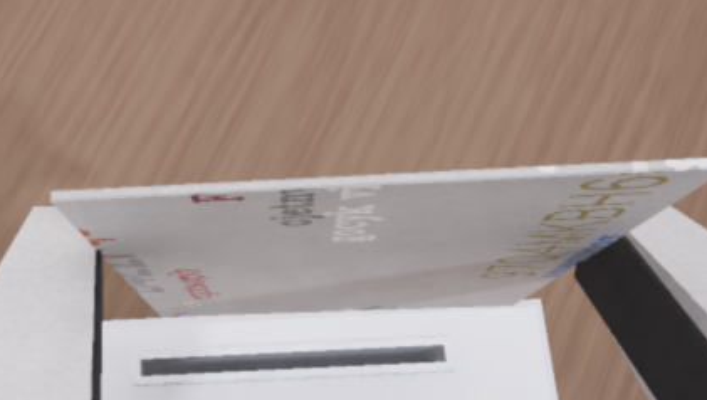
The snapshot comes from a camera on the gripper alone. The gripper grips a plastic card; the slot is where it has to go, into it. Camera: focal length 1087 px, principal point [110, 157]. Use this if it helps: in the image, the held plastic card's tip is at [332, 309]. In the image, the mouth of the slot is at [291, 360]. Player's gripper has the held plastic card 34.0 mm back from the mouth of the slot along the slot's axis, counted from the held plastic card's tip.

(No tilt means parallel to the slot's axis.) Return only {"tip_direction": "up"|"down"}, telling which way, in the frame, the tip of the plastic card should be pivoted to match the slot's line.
{"tip_direction": "down"}
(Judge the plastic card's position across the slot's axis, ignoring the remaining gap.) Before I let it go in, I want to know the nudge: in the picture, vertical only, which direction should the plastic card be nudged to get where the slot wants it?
Down
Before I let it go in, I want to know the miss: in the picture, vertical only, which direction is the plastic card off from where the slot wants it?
Up
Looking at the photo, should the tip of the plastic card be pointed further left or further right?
It should be pointed further left.
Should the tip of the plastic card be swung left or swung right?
It should be swung left.
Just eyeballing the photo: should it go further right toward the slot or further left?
It should go further left.
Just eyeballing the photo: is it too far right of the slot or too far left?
It's too far right.
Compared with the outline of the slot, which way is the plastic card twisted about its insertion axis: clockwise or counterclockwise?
It's twisted clockwise.
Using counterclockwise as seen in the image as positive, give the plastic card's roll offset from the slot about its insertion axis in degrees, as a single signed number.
-2
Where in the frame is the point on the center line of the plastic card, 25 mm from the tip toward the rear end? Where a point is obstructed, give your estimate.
[340, 286]
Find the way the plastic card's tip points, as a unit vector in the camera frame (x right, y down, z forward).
[0.16, 0.25, 0.95]
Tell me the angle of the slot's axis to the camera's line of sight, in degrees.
10 deg
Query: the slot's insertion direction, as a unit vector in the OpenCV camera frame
[0.07, 0.33, 0.94]
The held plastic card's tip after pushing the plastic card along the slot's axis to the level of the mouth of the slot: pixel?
[310, 346]
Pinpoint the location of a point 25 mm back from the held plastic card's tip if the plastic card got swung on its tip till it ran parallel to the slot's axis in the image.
[355, 271]
